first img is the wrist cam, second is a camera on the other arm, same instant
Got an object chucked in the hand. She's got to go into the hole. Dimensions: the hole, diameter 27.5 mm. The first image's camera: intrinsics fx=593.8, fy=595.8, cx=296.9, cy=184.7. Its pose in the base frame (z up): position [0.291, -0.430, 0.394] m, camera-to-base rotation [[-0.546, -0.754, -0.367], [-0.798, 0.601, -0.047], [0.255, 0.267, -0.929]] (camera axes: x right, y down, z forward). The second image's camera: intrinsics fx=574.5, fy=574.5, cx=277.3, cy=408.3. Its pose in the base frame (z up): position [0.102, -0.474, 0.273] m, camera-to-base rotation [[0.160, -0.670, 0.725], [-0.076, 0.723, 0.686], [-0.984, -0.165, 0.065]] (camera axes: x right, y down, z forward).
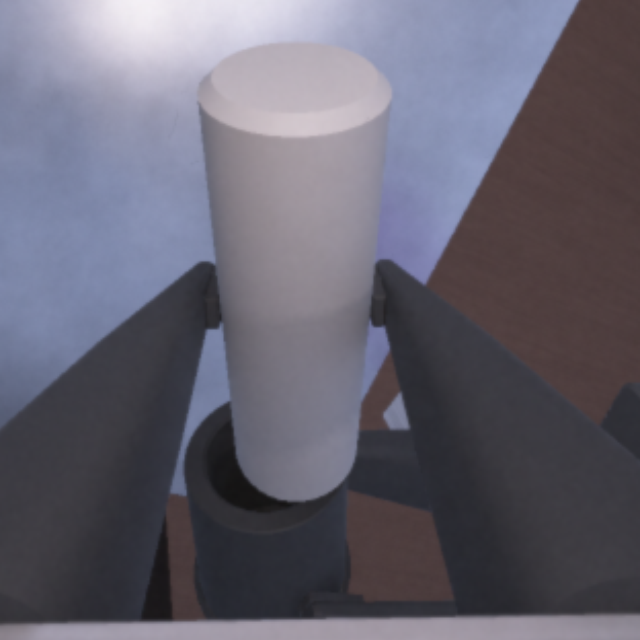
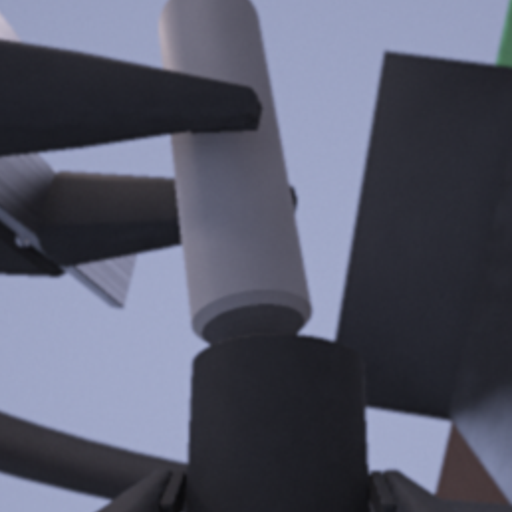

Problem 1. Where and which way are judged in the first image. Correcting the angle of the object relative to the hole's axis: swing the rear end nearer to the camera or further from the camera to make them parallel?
Further
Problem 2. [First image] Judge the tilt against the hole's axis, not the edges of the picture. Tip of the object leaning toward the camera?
No
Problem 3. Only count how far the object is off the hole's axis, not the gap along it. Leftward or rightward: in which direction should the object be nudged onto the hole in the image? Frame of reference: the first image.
Leftward
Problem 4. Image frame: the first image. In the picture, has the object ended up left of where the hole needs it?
No
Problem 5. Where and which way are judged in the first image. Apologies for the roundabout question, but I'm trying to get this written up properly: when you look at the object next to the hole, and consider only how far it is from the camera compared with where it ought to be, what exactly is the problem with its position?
It's too close to the camera
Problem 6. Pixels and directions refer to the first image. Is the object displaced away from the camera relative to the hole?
No
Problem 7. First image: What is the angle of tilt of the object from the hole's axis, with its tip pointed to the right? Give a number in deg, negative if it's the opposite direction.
0
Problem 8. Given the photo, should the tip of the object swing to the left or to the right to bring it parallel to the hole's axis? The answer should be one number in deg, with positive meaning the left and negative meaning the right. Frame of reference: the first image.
0
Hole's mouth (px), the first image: [266, 452]
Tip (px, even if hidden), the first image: [296, 445]
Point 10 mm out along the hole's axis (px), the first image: [264, 421]
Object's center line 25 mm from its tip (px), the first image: [295, 371]
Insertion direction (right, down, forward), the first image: [0.02, 0.89, 0.45]
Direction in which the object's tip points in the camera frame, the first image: [0.00, 0.82, 0.58]
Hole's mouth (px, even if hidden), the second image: [277, 367]
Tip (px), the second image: [253, 329]
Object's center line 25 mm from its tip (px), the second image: [238, 229]
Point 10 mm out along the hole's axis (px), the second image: [277, 325]
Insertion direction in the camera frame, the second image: [0.00, 0.96, -0.28]
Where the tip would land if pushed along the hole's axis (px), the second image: [253, 357]
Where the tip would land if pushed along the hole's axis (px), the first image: [296, 465]
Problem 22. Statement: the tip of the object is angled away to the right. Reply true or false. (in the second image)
true
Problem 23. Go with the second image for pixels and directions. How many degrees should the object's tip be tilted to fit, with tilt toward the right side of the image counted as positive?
-8°
